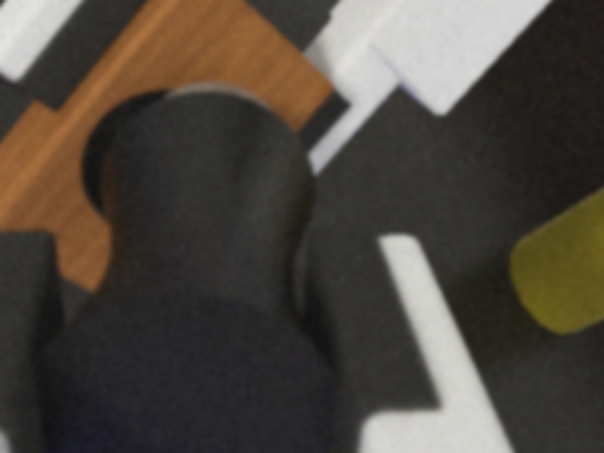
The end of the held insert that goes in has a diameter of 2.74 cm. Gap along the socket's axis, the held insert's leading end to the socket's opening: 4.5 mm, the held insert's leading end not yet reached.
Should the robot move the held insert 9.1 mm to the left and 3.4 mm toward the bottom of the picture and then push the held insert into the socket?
Not yet. Swing the held insert's rear end 20° to the right, pivoting on its tip. Then make that move, and guide it straight in.

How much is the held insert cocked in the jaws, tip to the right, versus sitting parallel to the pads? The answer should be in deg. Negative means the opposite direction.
+5
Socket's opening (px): (159, 165)
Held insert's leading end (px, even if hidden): (213, 151)
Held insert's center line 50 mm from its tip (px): (197, 301)
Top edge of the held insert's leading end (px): (211, 83)
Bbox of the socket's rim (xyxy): [85, 94, 230, 231]
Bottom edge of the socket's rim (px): (164, 230)
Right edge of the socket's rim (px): (230, 155)
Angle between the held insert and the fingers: 5°
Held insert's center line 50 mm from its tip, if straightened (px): (318, 296)
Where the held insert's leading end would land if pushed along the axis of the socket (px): (206, 142)
